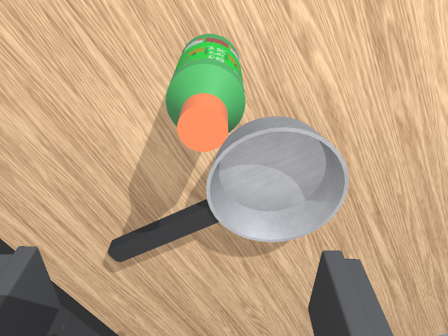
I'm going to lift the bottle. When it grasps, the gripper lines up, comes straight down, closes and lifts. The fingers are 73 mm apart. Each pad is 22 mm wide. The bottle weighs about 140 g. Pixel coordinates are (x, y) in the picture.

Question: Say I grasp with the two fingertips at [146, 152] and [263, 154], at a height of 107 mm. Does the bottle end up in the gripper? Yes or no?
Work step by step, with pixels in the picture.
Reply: Way in: clear.
The fingers overlap it by 15 mm from their tips.
They meet a corner or a slope.
That's too steep for friction to hold.
Answer: No
